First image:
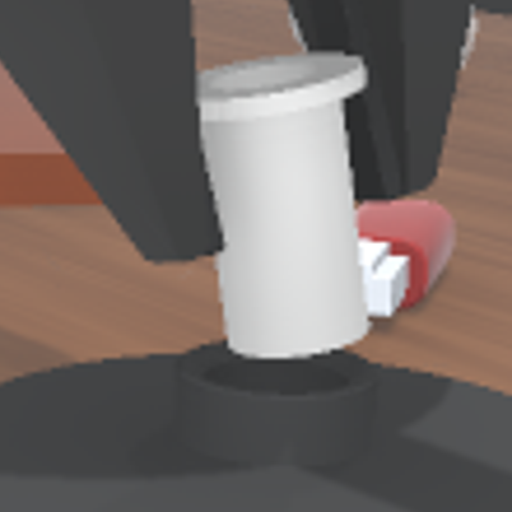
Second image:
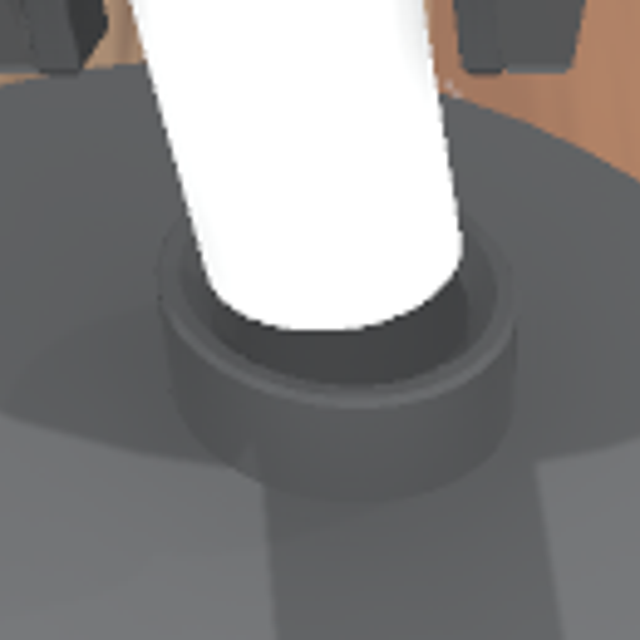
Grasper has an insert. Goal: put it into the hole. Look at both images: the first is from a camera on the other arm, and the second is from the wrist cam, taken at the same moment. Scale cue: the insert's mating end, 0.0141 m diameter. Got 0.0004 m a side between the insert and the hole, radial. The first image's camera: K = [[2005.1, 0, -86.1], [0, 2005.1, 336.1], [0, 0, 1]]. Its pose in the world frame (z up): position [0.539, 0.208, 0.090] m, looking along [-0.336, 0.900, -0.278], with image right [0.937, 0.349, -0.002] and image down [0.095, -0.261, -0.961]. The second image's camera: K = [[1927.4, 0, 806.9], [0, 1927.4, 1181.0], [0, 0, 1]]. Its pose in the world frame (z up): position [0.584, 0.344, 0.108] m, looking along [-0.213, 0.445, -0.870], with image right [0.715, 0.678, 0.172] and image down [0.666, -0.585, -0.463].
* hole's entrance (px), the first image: (276, 365)
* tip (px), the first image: (298, 334)
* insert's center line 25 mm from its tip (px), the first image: (265, 92)
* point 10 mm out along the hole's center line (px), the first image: (281, 271)
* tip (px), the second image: (334, 252)
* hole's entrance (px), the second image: (340, 277)
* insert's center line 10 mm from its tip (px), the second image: (294, 71)
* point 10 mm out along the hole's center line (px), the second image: (333, 116)
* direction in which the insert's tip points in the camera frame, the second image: [-0.01, 0.52, 0.85]
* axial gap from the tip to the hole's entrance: 4.2 mm
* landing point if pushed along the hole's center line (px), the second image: (337, 316)
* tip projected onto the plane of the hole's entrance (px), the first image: (296, 373)
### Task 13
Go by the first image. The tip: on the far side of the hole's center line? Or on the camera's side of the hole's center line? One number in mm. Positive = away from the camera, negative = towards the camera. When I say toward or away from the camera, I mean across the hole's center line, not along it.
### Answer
-2.7
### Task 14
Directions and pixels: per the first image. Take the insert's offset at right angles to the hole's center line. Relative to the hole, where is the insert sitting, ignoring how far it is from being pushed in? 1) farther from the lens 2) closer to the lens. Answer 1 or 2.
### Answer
2
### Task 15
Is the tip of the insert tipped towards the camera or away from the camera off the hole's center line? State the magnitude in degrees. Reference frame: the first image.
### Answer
away, 2 degrees
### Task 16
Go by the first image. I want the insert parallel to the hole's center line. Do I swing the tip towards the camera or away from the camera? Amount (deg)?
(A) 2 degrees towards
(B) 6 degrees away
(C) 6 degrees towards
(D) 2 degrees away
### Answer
A
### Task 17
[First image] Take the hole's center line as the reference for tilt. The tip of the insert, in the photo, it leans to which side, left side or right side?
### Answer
right
